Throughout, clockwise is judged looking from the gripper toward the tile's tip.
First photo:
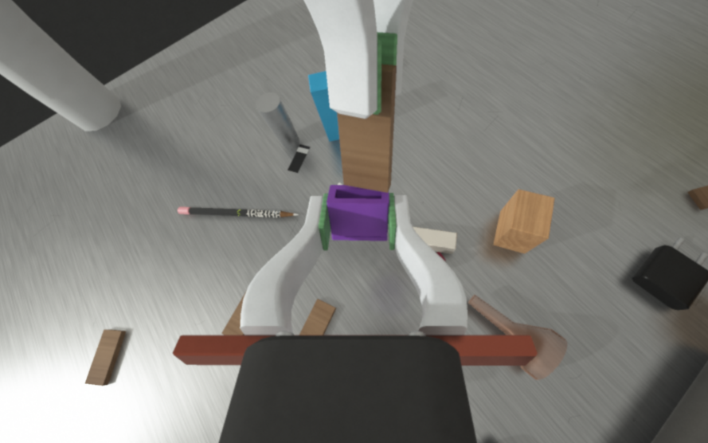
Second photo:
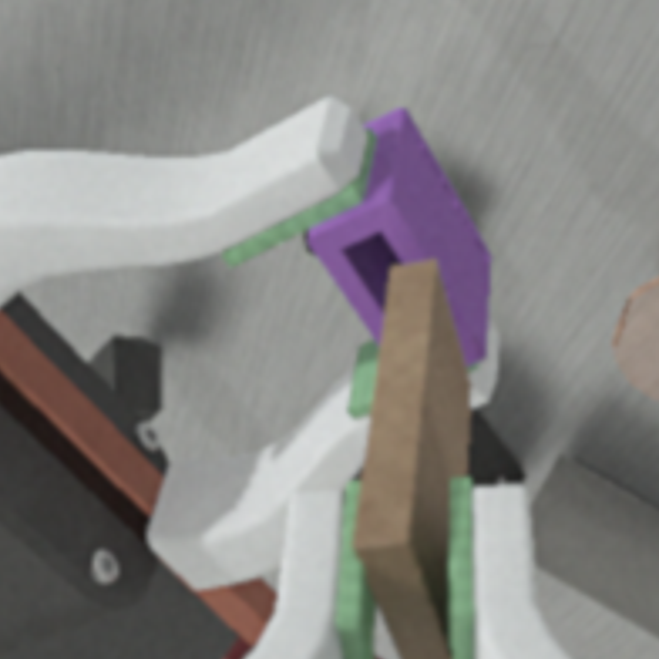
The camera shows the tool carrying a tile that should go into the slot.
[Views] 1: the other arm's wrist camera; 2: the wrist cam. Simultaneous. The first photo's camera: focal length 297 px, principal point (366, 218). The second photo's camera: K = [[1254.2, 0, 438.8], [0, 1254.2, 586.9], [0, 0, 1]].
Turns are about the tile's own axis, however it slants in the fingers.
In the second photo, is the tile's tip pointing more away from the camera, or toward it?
away

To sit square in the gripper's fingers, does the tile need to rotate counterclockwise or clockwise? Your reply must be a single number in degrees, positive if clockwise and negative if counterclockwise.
12

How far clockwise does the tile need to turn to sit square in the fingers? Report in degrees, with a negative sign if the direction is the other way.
12
